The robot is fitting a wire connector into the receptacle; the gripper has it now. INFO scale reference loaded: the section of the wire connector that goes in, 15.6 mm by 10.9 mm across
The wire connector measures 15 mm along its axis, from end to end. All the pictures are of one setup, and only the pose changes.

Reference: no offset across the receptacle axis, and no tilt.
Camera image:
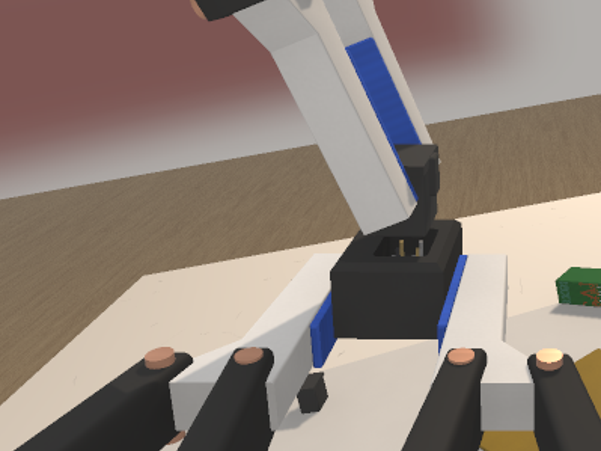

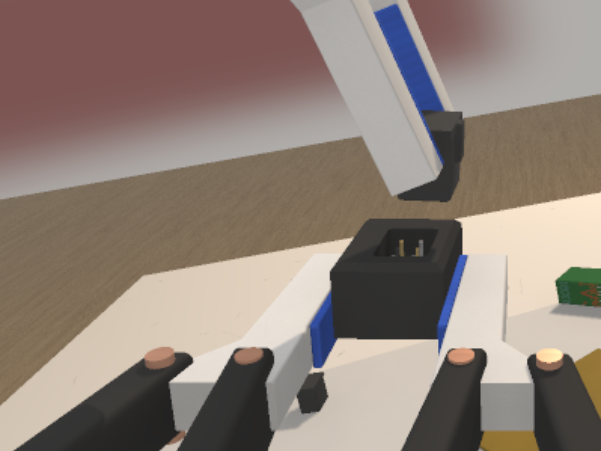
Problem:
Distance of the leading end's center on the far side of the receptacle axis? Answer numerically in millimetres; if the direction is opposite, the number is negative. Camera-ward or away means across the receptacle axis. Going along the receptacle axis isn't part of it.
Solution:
+1.9
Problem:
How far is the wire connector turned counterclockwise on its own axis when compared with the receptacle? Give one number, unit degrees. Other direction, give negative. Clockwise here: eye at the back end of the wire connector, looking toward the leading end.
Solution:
0
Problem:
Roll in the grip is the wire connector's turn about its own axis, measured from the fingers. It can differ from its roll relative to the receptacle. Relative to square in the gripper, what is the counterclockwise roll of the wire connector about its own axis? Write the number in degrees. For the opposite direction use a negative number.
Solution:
0
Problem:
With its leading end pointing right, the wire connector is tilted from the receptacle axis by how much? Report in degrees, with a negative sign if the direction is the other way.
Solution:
-2

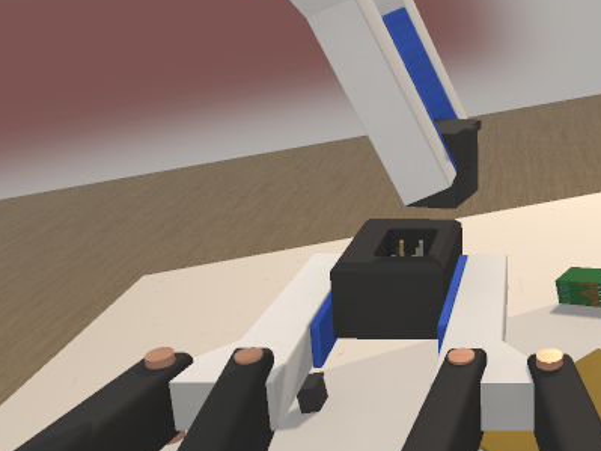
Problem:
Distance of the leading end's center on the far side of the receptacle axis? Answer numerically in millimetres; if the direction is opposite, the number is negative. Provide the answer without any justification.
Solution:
-4.6
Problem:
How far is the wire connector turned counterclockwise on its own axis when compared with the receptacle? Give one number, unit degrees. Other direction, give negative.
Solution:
-11
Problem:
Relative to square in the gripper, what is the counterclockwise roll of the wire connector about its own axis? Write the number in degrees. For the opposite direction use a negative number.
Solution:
-11
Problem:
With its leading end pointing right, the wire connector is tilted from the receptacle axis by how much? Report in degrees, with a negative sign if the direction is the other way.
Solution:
-1

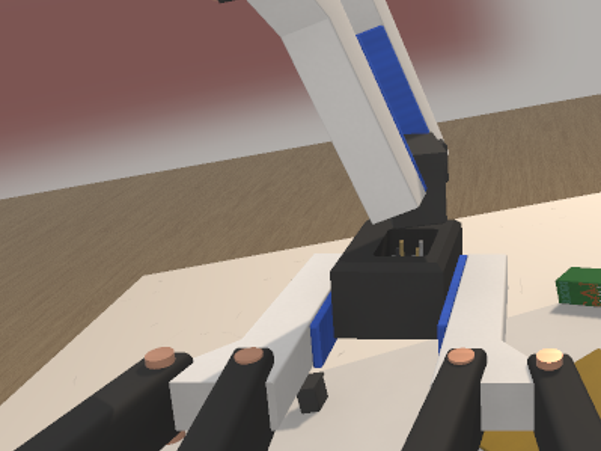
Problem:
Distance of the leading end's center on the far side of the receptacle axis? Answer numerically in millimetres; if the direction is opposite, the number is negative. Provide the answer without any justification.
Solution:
-1.5
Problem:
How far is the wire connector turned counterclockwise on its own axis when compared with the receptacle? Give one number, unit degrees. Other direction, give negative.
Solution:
+19
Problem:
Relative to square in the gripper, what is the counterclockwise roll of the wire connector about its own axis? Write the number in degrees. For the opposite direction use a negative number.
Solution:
+19
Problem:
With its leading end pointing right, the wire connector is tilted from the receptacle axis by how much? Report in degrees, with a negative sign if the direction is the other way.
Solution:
+1

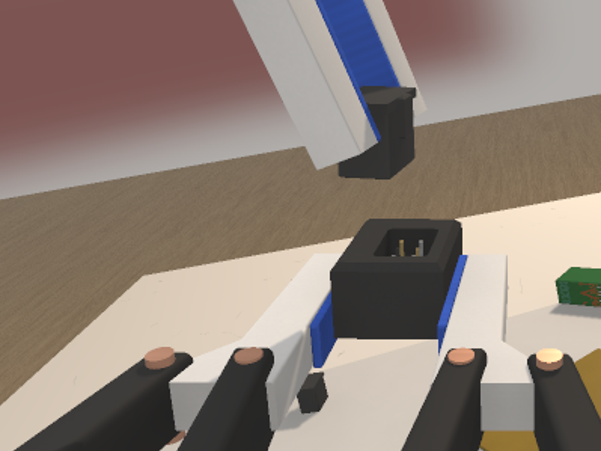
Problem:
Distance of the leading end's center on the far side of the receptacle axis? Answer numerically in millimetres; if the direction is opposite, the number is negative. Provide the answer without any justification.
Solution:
-1.9
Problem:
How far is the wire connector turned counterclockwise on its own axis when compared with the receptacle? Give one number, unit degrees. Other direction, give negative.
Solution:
-8
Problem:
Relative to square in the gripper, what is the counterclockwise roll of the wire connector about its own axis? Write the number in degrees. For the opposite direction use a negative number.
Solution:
0
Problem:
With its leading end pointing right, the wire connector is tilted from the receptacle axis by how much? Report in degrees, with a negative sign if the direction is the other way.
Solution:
0

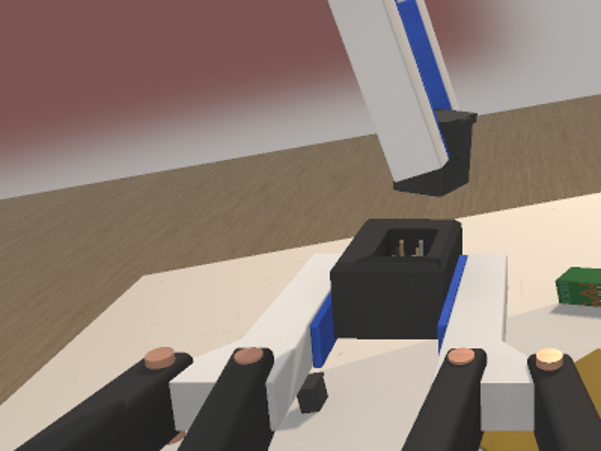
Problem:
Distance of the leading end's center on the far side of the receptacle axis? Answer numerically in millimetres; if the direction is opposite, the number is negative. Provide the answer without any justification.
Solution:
-1.2
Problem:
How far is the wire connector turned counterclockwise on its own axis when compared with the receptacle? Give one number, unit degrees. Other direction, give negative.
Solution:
-14
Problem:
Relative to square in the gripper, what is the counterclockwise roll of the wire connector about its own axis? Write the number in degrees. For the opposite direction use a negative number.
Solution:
-14
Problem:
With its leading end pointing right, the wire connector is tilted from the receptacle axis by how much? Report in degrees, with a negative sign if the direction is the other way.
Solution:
-5

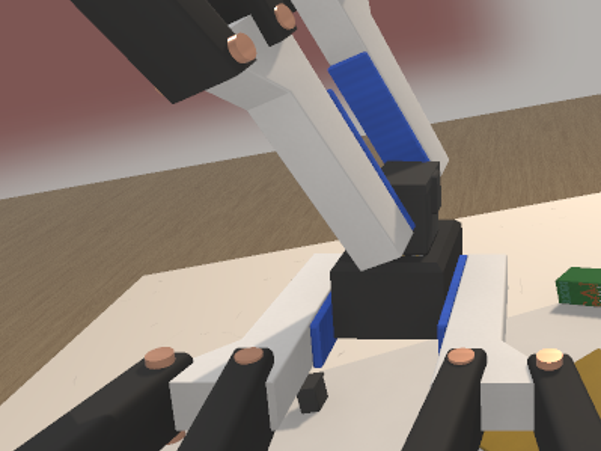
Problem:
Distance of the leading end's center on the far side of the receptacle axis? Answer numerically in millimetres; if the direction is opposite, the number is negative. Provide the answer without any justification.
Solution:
-0.1
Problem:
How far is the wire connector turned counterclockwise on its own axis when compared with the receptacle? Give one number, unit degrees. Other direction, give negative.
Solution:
0
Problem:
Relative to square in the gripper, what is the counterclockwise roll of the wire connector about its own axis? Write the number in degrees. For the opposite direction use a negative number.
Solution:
+5
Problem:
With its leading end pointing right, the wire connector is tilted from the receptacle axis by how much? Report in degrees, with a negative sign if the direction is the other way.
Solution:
0

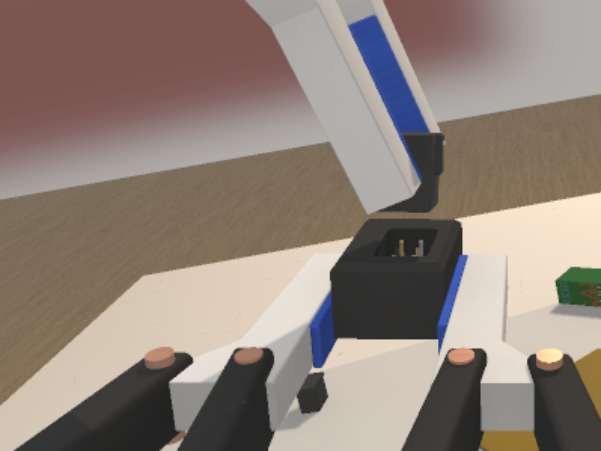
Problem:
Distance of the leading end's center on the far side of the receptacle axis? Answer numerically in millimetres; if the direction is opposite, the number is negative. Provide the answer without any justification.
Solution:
-4.1
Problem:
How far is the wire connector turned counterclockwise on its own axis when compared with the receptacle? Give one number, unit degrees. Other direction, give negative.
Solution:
+3
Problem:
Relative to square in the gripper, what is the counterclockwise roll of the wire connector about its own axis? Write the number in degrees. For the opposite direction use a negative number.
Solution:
+3
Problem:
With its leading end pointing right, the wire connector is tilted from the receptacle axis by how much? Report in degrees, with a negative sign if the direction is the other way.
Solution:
-3
